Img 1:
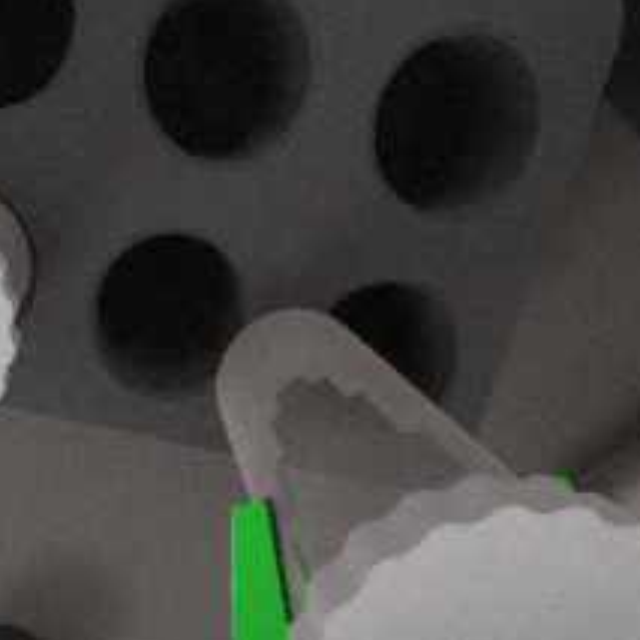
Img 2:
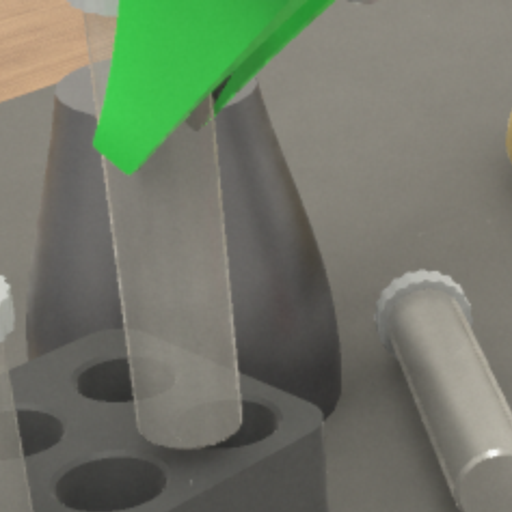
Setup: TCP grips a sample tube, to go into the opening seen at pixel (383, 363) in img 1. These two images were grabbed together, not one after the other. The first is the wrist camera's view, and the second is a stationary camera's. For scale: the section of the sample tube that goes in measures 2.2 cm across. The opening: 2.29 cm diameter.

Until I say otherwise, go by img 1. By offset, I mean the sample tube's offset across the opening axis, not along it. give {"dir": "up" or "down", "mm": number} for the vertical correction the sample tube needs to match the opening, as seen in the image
{"dir": "up", "mm": 2.0}

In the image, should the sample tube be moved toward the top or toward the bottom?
Top

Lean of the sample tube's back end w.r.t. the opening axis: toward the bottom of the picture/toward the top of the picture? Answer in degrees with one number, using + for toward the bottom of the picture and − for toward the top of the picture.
0
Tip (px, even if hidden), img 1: (290, 385)
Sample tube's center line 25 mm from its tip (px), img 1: (319, 427)
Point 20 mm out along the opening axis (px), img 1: (415, 391)
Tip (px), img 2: (190, 425)
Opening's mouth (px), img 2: (225, 420)
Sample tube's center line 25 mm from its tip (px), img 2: (178, 320)
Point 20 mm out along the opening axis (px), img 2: (217, 340)
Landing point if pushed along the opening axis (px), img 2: (193, 452)
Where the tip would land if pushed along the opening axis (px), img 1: (284, 376)
